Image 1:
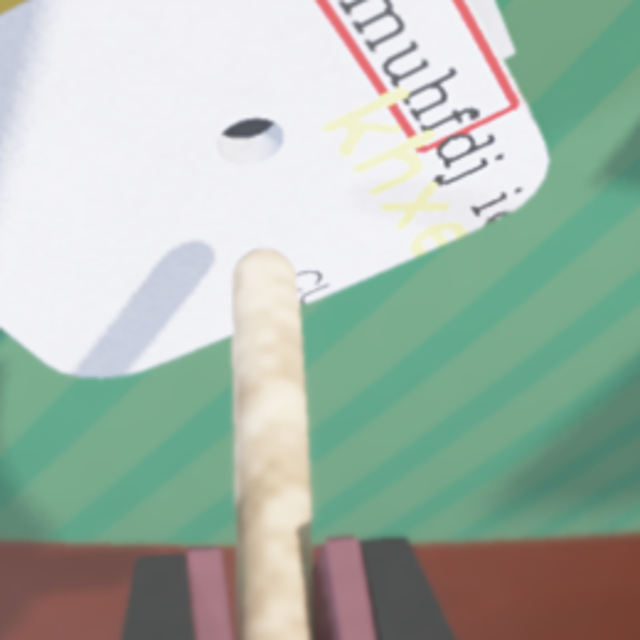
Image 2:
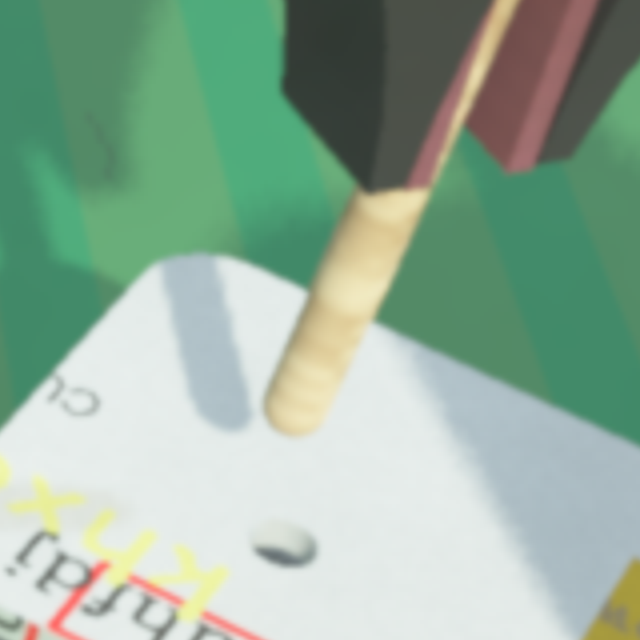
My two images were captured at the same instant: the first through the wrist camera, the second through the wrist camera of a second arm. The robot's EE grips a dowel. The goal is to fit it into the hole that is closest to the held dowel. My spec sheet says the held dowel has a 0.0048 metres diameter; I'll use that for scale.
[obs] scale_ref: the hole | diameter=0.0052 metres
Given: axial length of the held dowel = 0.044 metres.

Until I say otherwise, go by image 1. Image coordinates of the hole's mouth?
[250, 141]
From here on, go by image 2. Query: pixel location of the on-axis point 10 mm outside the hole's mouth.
[318, 439]
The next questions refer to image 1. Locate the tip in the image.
[262, 254]
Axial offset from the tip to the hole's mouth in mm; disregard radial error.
7.9 mm
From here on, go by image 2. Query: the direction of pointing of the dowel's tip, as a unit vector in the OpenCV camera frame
[-0.24, 0.75, 0.62]
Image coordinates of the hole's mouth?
[283, 543]
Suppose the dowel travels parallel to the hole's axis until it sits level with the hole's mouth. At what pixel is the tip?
[257, 511]
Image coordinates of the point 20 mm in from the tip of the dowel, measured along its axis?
[385, 204]
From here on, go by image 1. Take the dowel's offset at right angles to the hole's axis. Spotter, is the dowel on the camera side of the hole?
No
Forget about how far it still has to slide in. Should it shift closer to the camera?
Yes
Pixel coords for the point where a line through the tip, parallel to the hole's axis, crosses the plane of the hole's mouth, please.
[246, 172]
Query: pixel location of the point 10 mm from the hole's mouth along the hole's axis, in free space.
[272, 247]
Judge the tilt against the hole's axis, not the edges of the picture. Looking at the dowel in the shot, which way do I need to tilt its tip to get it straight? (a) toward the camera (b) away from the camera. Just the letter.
a
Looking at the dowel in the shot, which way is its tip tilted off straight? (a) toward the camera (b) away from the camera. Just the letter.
b
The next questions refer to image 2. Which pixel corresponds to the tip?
[284, 429]
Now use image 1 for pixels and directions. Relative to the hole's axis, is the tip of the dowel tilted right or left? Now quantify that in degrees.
Right, 6°
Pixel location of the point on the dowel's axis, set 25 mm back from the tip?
[274, 570]
